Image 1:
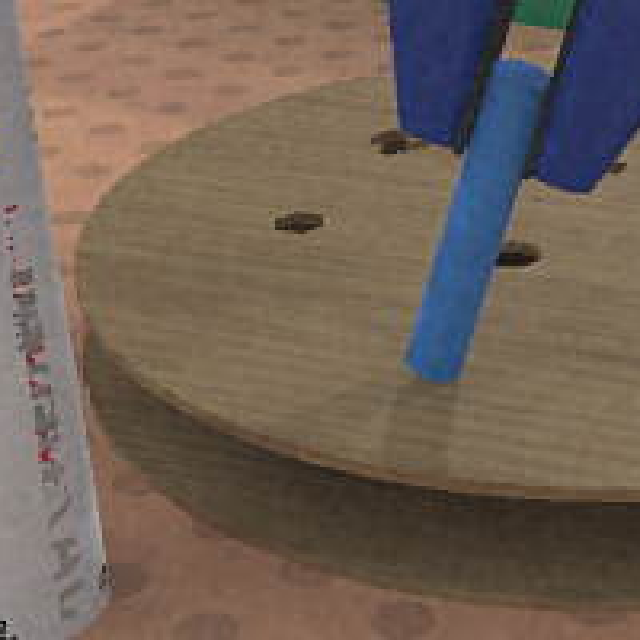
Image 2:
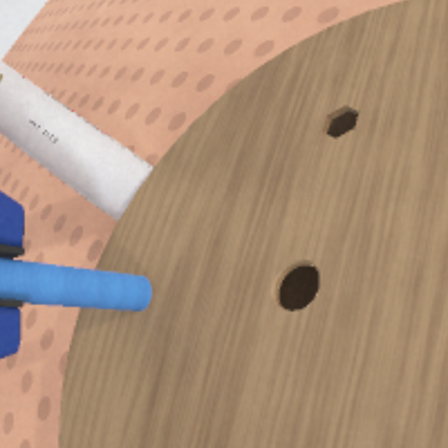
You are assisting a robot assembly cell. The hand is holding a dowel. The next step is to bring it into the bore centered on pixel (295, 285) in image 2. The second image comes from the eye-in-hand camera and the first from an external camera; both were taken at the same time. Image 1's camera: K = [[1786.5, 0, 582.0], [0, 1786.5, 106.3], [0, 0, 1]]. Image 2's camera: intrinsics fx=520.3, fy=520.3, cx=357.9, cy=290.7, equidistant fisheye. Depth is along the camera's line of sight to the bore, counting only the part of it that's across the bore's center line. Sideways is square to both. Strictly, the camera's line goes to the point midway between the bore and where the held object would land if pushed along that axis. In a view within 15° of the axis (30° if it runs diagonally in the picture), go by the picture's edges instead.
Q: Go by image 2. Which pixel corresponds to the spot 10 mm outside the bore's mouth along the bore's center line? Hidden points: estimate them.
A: (261, 260)
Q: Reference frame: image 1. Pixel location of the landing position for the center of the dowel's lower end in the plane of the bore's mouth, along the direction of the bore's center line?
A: (433, 373)
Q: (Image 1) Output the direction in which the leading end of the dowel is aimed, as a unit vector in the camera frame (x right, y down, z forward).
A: [-0.28, 0.87, 0.40]
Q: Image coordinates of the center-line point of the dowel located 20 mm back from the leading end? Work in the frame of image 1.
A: (475, 226)
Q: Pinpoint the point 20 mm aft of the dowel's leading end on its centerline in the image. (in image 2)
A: (57, 285)
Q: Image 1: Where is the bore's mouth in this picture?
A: (509, 253)
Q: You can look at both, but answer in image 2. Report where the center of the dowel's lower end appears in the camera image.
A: (140, 293)
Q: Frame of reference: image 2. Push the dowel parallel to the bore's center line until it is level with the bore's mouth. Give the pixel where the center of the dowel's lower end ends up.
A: (144, 295)
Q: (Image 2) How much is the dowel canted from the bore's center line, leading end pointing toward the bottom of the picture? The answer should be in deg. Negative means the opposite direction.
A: -15.8
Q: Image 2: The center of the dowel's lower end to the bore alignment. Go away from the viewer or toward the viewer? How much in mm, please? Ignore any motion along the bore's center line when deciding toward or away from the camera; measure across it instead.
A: toward, 33 mm
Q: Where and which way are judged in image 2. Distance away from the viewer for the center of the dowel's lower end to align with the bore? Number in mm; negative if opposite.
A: -33
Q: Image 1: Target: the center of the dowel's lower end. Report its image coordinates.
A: (433, 364)
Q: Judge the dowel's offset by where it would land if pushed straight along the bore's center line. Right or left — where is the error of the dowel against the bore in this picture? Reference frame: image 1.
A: Left
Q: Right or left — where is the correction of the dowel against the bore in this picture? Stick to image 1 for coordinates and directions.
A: Right
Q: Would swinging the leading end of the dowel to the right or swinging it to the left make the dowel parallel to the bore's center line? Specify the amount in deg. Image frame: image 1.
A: right, 15.8 degrees
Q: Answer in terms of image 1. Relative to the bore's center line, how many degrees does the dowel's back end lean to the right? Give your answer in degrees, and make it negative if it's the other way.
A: 15.8
